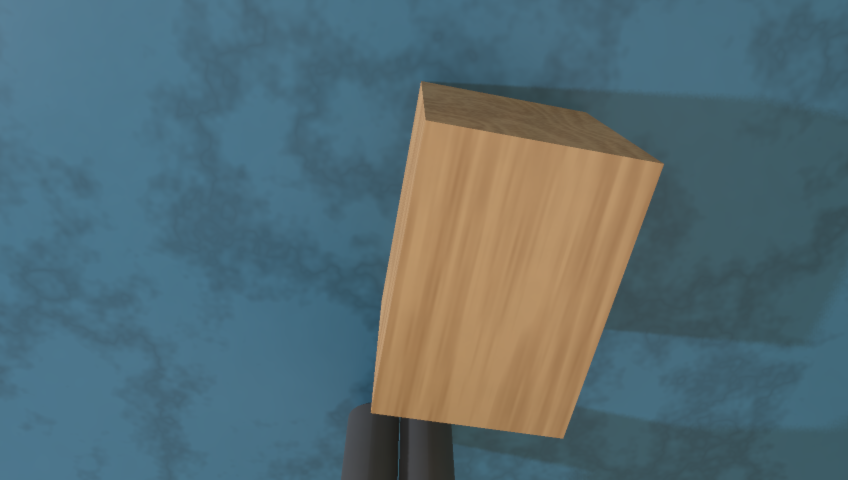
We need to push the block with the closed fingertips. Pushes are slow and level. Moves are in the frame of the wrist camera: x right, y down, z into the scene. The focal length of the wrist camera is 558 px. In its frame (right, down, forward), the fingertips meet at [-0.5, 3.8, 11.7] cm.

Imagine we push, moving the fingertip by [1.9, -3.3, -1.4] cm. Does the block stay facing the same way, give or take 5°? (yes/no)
no
